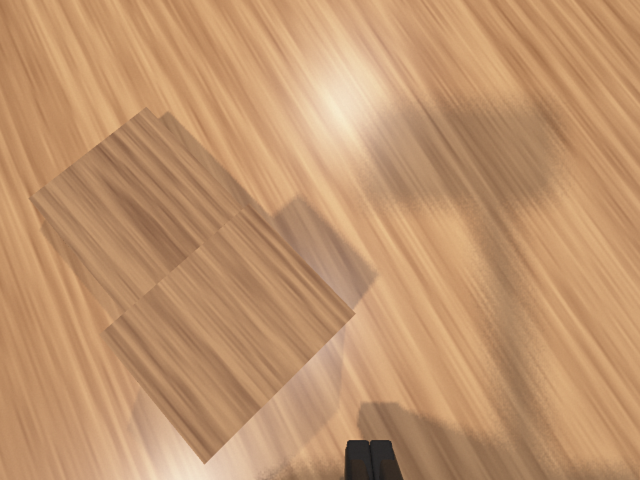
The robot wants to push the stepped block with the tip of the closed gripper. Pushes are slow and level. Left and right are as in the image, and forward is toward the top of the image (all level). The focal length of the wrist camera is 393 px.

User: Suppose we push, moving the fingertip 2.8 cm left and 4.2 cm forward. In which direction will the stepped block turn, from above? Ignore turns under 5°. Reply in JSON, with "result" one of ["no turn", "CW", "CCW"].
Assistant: {"result": "CCW"}

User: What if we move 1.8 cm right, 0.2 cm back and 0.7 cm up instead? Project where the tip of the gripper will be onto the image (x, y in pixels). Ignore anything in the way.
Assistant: (429, 462)

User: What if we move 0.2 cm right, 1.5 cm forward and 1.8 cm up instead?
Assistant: (382, 408)
